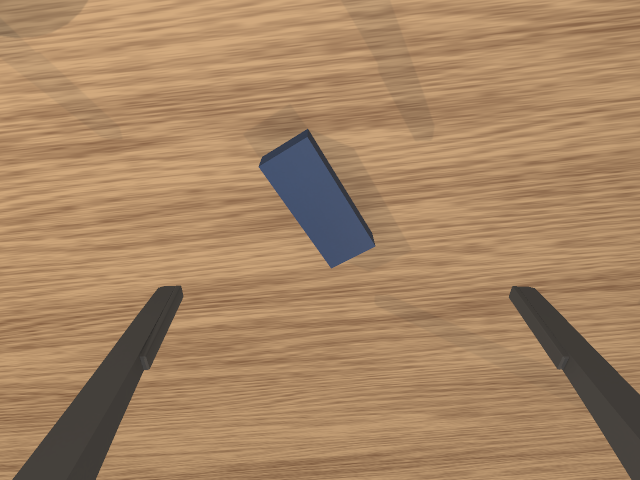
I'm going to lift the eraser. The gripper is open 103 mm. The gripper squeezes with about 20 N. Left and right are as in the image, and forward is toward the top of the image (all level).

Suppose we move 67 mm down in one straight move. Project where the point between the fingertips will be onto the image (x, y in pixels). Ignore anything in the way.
[337, 201]

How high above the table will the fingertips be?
-20 mm

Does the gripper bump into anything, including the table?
Yes.
